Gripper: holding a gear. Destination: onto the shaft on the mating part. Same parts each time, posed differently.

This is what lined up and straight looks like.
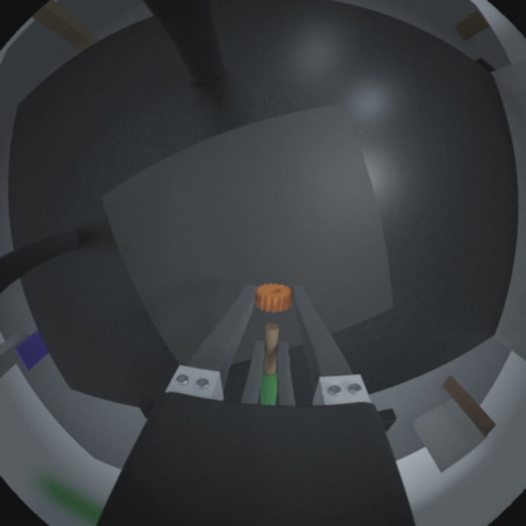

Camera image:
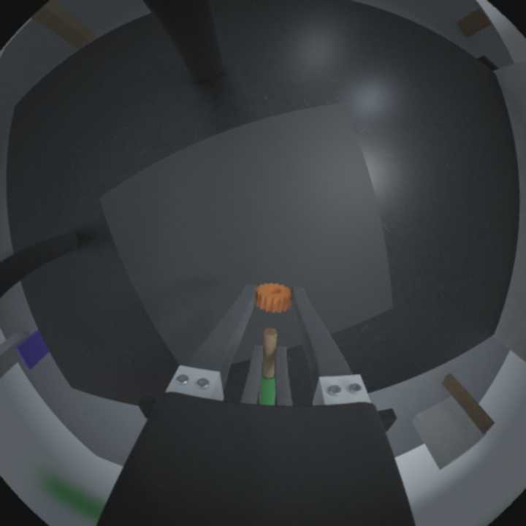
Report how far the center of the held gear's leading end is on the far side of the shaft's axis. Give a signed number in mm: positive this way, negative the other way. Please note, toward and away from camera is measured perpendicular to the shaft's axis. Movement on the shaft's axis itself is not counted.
2
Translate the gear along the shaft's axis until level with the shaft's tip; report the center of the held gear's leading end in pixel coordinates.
(271, 330)

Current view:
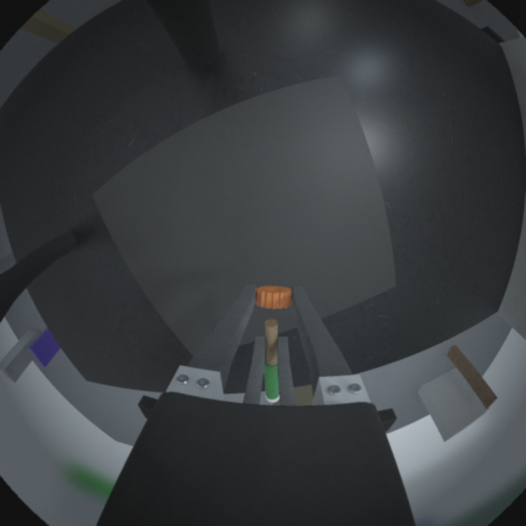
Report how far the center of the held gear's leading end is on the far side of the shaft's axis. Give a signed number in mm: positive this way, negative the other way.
-1
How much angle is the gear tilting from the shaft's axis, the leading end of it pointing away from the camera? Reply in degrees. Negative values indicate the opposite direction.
-20.8
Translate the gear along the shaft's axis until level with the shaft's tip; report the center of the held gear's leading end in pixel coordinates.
(273, 323)

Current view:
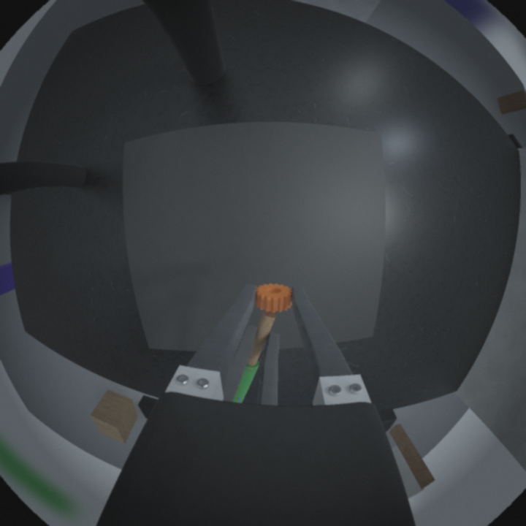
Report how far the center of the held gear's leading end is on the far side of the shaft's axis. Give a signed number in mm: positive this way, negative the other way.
2
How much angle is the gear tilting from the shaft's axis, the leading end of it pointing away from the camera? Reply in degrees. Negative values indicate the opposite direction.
5.9
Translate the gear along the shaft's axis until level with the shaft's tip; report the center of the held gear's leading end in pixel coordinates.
(269, 312)

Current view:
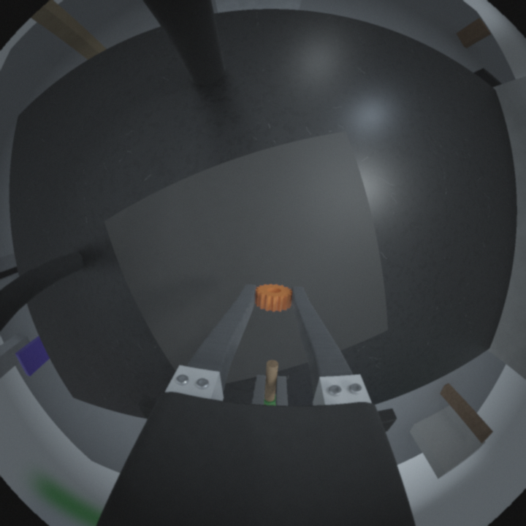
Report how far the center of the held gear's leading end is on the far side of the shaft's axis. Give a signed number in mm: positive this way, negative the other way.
0
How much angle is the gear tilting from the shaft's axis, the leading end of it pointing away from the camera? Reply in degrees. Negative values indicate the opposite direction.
-1.9
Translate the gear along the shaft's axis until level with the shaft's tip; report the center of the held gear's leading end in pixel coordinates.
(269, 363)

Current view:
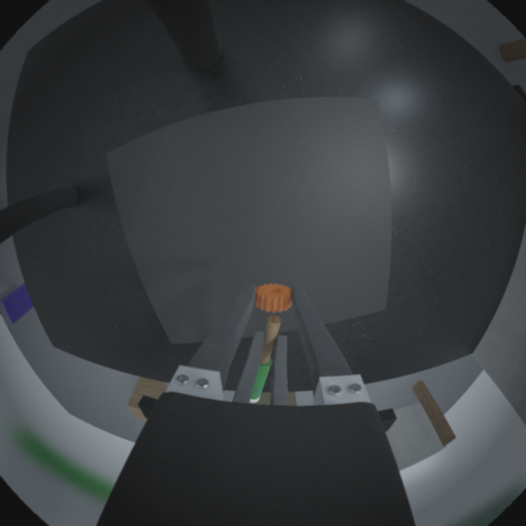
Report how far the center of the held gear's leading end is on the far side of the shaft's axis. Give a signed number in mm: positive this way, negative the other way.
1
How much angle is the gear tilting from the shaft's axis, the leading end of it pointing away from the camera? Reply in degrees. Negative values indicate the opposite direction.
-5.9
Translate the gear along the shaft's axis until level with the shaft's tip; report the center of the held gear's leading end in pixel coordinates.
(269, 317)

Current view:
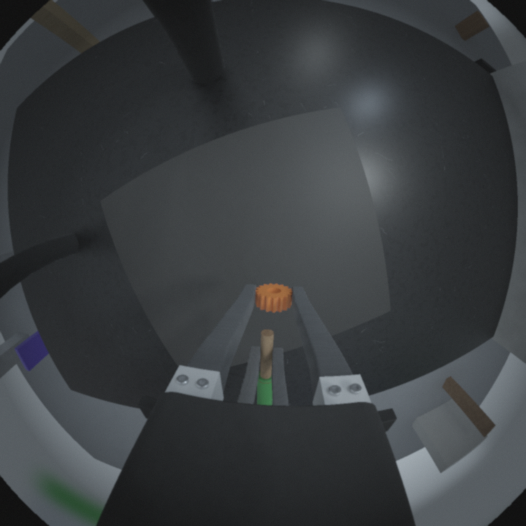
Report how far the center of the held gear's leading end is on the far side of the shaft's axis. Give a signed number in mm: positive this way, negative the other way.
0
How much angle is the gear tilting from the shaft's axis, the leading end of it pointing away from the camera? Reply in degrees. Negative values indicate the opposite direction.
0.0
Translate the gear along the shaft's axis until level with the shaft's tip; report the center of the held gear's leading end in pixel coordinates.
(271, 333)

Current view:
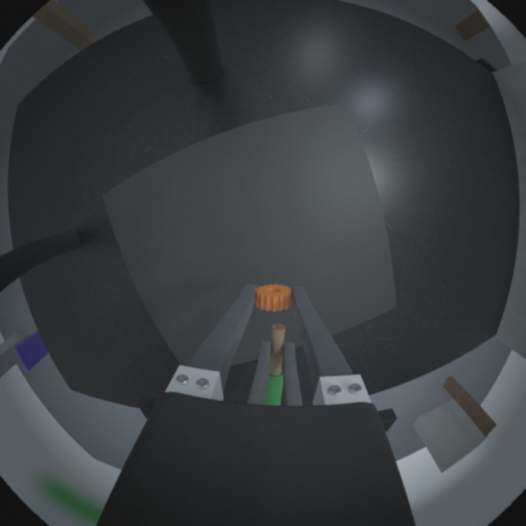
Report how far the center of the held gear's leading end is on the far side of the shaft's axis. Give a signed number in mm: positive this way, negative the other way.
2
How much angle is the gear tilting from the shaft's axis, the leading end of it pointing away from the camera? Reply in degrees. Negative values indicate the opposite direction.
-3.0
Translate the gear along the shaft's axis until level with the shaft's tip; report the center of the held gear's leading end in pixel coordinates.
(272, 325)
